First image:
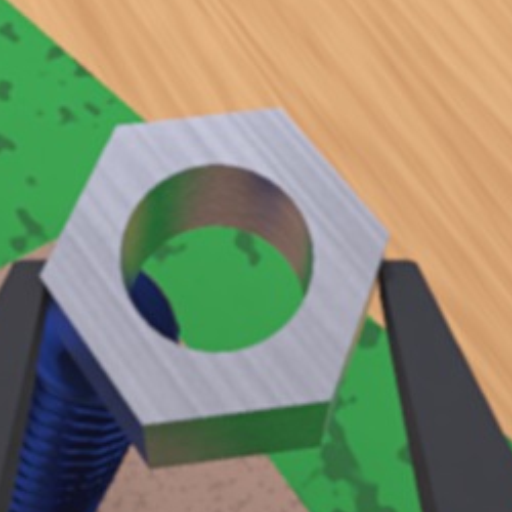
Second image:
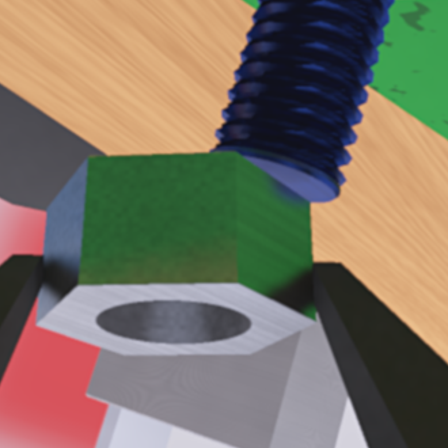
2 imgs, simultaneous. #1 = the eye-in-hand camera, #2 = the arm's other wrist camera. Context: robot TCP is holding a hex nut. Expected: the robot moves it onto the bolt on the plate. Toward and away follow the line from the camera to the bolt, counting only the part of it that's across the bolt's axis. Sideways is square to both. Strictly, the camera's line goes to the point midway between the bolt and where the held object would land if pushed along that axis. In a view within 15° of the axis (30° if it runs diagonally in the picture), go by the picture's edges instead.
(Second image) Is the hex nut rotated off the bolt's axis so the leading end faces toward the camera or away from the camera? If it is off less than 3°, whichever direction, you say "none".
Away
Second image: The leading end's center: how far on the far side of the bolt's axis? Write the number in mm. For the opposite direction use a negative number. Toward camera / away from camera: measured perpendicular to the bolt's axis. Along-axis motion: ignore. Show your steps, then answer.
The second image: leading end at (176, 203), bolt at (272, 180)
The first image: leading end at (216, 311), bolt at (100, 323)
Let g be the gap along the axis, d the offset away from the second image's camera, and s the offset to the right in the second image
s ≈ -14.3 mm
In the second image it looks 8.4 mm out along the axis: 0.97 g + 0.25 d + 0.01 s = 8.4
In the first image it looks 7.7 mm out along the axis: 0.54 g + 0.81 d - 0.25 s = 7.7
Solving: g = 9.0 mm, d = -0.9 mm
=> -0.9
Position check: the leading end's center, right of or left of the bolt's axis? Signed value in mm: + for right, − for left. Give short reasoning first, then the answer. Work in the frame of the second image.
Leading end at (176, 203), bolt at (272, 180)
Gap along the axis ≈ 9.1 mm
Pushed straight on, it lands at (192, 153)
Its miss has a component of 84.3 px left
Scale that way ≈ 5.9 px/mm
Offset = 84.3 / 5.9 = 14.3 mm
=> -14.3
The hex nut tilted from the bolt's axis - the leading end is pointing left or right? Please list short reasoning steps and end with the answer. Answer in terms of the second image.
Leading end at (176, 203)
20 mm back along its center line: (173, 321)
If it were straight, that would be at (138, 319)
The difference has a component of 34.2 px right
At about 6.29 px/mm, that's 34.2 / 6.29 = 5.4 mm
Its tail end leans asin(5.4 / 20) = 16° that way, so its leading end points left
=> Left
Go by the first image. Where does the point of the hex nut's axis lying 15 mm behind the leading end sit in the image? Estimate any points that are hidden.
(216, 270)
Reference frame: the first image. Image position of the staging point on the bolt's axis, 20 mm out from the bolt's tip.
(135, 243)
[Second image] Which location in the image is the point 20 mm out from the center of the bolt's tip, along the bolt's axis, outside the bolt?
(239, 293)
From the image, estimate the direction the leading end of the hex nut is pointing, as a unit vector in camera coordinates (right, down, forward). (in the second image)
[0.03, -0.88, 0.47]
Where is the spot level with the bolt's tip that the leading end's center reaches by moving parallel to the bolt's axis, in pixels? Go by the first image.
(198, 345)
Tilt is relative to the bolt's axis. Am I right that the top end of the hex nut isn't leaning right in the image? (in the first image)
Yes
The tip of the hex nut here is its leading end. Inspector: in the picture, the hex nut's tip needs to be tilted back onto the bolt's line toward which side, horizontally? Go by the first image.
Left
